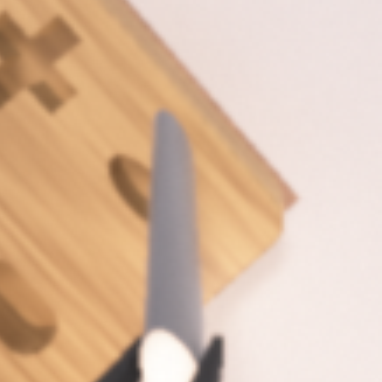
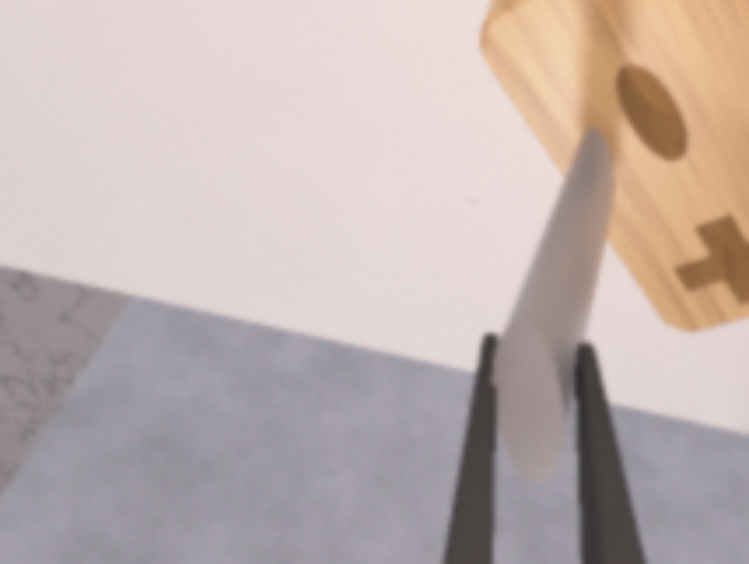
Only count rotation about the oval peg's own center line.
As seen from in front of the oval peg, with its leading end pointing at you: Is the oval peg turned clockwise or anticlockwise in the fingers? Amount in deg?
14° clockwise
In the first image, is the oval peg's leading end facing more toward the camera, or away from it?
away
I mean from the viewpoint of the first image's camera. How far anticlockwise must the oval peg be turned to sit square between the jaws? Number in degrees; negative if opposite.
-14
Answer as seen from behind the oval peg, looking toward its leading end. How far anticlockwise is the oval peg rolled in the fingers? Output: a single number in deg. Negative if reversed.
14
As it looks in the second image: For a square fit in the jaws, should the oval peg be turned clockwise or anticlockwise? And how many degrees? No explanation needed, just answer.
14° clockwise
